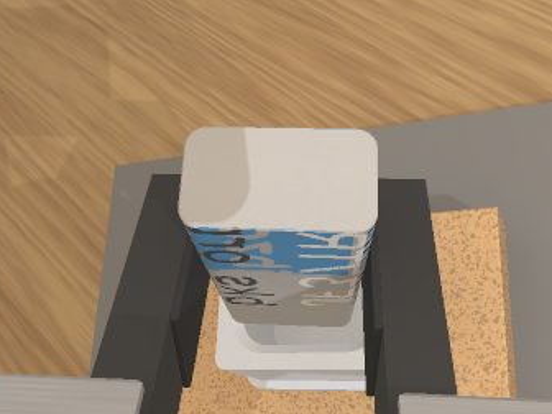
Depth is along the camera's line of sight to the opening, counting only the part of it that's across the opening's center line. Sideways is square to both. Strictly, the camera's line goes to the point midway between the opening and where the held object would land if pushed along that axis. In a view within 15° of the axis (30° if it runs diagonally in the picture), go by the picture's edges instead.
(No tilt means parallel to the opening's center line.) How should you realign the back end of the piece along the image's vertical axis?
Tilt it down
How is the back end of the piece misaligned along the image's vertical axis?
Tilted up
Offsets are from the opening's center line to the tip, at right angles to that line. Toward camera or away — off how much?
3.2 mm toward the camera.
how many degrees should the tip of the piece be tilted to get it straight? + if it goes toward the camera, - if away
+17°
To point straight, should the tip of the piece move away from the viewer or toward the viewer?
toward
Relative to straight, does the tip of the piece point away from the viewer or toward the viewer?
away
